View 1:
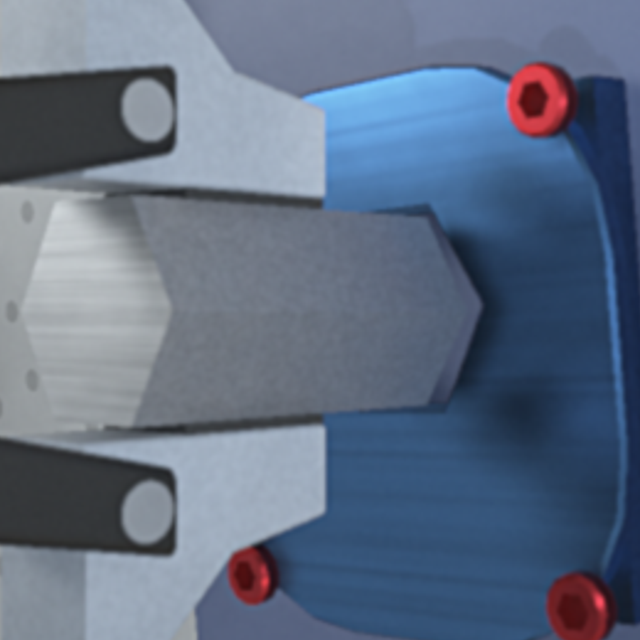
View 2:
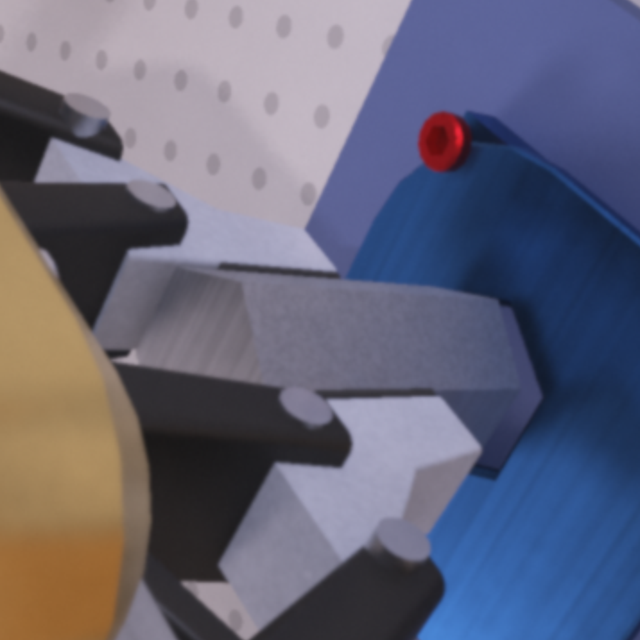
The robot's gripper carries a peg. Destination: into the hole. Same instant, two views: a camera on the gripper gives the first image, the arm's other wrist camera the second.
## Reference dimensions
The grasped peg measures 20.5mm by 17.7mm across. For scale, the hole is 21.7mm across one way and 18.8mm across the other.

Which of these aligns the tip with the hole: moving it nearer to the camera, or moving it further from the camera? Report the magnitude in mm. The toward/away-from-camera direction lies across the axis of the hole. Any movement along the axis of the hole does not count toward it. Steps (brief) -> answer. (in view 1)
View 1: tip at [387, 311], hole at [393, 311]
View 2: tip at [453, 371], hole at [463, 384]
Let g be the gap along the axis, d the offset away from view 1's camera, and s the offset downward in view 1
s ≈ 0.0 mm
In view 1 it looks 0.6 mm out along the axis: 0.7 g + 0.72 d = 0.6
In view 2 it looks -1.5 mm across the axis (down is positive): 0.76 d + 0.65 s = -1.5
Solving: g = 2.9 mm, d = -2.0 mm
Answer: 2.0 mm further

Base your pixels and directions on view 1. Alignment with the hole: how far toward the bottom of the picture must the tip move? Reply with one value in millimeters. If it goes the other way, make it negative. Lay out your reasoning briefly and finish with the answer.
Tip at [387, 311], hole at [393, 311]
Gap along the axis ≈ 2.8 mm
Pushed straight in, it lands at [407, 309]
Its miss has a component of 0.5 px toward the top of the picture
Scale that way ≈ 10.09 px/mm
Offset = 0.5 / 10.09 = 0.0 mm
Answer: 0.0

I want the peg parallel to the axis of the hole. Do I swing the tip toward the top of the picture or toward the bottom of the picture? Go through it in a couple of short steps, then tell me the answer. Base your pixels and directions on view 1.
Tip at [387, 311]
30 mm back along its center line: [124, 311]
If it were straight, that would be at [125, 334]
The difference has a component of 22.8 px toward the top of the picture
At about 12.46 px/mm, that's 22.8 / 12.46 = 1.8 mm
Its rear end leans asin(1.8 / 30) = 3° that way, so its tip points toward the bottom of the picture
Answer: up

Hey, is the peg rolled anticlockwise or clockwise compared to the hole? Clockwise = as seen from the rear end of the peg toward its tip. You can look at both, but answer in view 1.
clockwise

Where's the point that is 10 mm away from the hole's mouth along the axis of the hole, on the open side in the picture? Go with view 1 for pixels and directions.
[319, 317]

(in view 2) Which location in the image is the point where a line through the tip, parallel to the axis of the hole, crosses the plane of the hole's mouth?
[470, 370]

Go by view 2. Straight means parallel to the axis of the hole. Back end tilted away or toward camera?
away

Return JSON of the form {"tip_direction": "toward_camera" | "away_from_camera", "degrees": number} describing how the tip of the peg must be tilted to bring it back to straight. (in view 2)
{"tip_direction": "away_from_camera", "degrees": 3}
